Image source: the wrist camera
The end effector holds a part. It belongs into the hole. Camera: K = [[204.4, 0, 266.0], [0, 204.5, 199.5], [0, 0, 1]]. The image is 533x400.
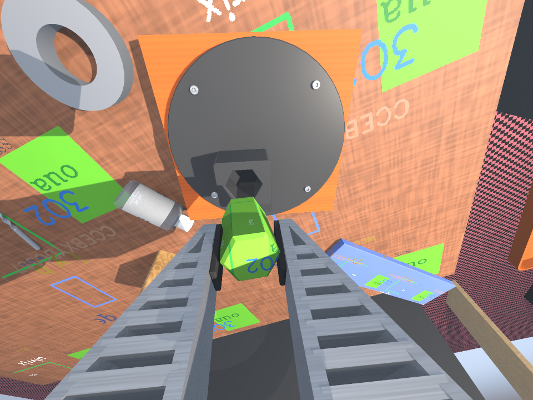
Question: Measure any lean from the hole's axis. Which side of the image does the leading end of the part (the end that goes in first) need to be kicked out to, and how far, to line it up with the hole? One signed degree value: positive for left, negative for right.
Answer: -5°

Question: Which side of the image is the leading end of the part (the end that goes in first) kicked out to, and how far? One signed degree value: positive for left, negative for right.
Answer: 5°

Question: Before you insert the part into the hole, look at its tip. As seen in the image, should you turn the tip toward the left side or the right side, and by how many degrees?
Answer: The right side, 5 degrees

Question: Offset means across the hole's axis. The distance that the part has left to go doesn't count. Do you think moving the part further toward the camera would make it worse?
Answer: No

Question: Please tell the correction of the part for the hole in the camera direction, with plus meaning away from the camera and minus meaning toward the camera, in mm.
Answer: -4.6 mm

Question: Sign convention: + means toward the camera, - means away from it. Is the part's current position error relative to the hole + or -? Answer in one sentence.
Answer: The error is -.

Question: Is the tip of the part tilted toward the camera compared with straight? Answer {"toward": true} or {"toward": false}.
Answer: {"toward": false}
